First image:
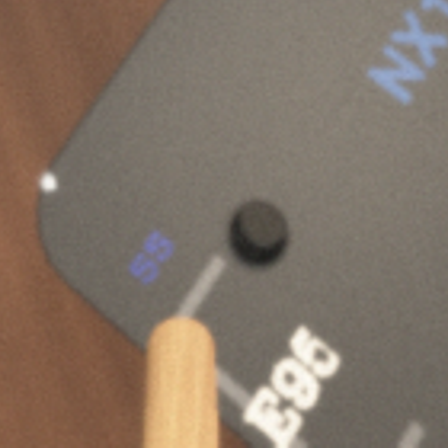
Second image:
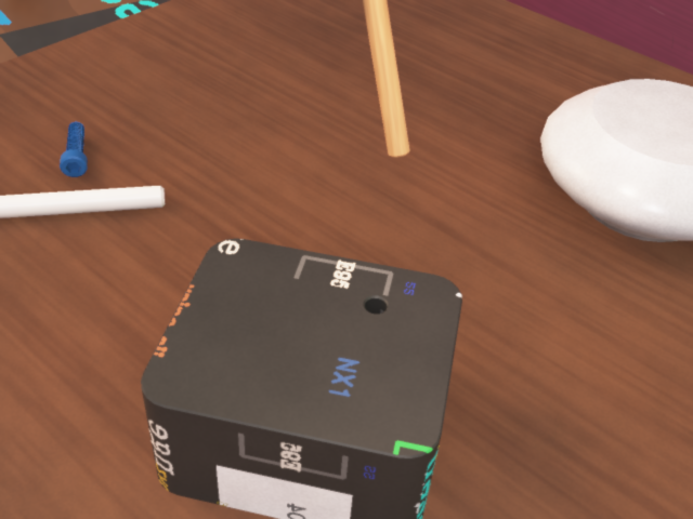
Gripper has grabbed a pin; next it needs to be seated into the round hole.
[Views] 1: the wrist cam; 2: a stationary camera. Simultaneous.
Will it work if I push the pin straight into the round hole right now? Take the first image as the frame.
Not yet. Swing the pin's rear end 5° to the left and 21° toward the top of the picture, pivoting on its tip. Move the pin 3.6 mm to the right and 3.3 mm toward the top of the picture. Then slide it straight in.
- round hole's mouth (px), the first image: (257,235)
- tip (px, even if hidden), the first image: (180,347)
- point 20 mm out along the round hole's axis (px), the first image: (246,259)
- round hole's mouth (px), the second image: (376,304)
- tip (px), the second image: (399,154)
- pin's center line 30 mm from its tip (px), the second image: (377,15)
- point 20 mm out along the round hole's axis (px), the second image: (382,245)
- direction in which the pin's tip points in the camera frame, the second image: [0.18, 0.89, 0.42]
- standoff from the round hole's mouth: 42.8 mm
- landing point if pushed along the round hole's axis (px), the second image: (382,292)
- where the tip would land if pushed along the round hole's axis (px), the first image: (222,272)
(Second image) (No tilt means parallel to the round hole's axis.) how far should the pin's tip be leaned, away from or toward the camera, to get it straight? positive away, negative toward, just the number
+16°
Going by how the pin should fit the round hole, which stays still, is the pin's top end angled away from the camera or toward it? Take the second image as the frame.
The top end is angled 16 degrees away from the camera.
